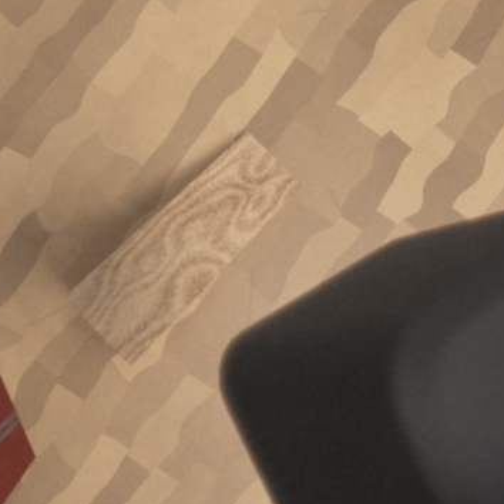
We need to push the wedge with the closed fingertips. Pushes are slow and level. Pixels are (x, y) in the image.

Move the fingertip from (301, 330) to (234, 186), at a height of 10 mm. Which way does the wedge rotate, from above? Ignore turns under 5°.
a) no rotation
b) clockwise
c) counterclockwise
c
